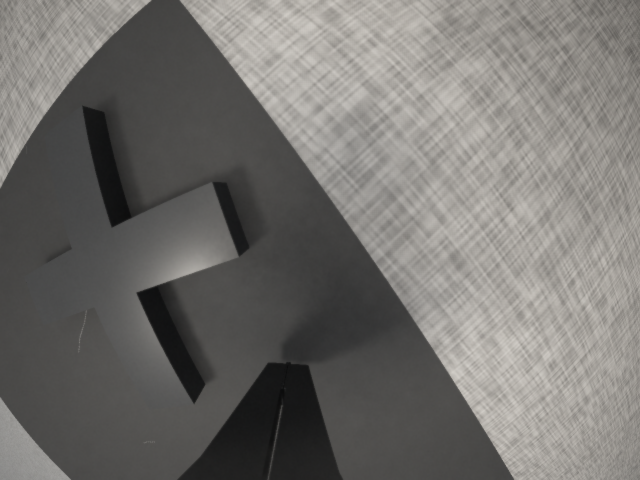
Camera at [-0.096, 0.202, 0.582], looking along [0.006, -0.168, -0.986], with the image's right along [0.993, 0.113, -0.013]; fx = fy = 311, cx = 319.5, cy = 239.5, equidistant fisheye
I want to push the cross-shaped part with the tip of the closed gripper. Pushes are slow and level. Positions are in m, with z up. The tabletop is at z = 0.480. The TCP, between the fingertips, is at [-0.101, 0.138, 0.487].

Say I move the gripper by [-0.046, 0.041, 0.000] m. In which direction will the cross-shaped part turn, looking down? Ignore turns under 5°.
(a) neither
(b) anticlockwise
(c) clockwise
b

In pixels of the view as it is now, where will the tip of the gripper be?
[166, 244]
